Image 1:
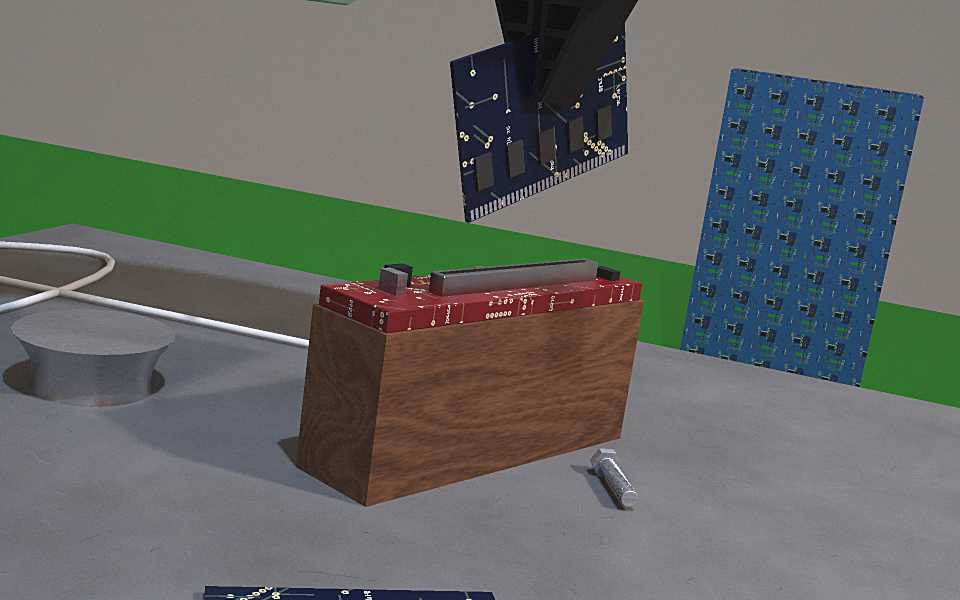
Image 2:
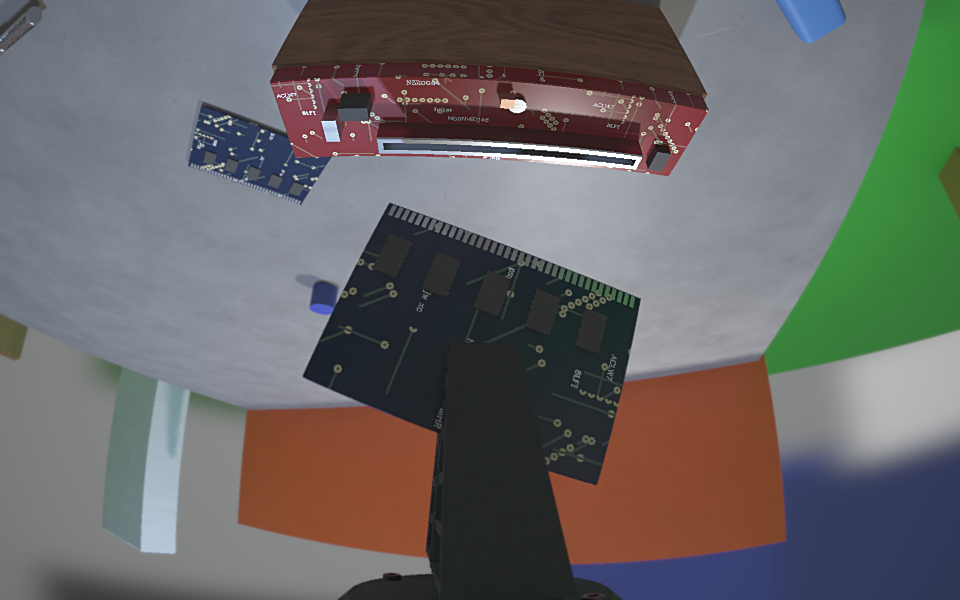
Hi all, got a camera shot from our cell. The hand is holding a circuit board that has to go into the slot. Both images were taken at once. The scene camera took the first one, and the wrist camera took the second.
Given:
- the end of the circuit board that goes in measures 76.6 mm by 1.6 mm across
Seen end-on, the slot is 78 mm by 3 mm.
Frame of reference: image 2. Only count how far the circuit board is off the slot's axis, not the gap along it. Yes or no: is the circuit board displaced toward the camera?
No
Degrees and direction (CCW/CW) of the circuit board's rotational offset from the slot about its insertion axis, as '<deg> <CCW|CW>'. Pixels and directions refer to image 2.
4 CW
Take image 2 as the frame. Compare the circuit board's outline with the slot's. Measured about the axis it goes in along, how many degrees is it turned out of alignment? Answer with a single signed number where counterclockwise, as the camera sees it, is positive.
-4 degrees
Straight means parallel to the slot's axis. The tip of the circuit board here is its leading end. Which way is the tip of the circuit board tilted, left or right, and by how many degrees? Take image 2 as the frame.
Right, 19 degrees
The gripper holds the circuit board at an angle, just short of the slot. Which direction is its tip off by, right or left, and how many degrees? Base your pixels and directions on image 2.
Right, 19 degrees
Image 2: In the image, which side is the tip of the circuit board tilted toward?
Right
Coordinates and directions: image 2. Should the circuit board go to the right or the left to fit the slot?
It should go to the right.
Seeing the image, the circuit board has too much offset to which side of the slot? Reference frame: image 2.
The left
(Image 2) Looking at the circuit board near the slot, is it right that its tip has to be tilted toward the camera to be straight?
Yes
